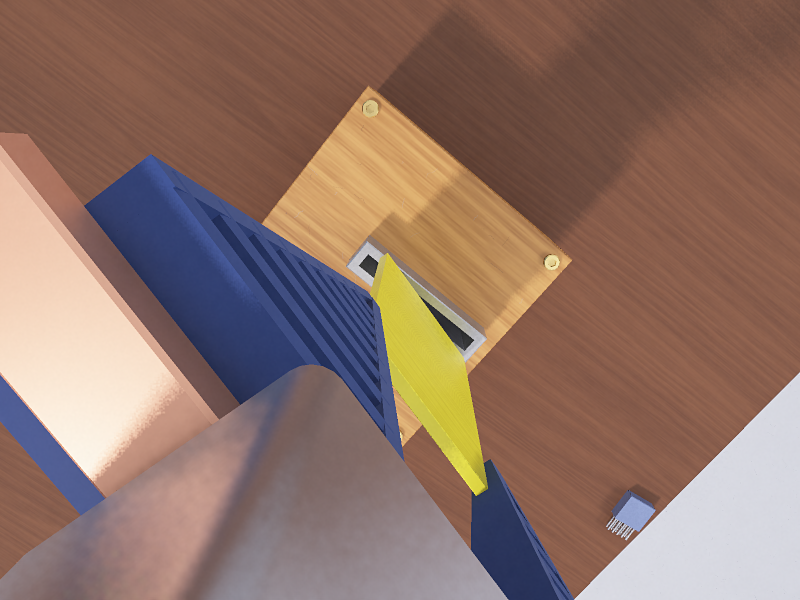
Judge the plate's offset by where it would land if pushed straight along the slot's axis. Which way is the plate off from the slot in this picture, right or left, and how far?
Right, 1.9 mm
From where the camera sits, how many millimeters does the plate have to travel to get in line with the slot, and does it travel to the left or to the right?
1.9 mm, to the left
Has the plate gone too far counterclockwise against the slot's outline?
No
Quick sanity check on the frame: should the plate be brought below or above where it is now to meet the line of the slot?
Above
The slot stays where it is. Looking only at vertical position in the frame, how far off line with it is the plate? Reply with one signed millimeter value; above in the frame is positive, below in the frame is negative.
-1.6 mm
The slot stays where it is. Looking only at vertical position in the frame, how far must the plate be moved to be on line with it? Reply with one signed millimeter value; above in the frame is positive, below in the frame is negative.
+1.6 mm
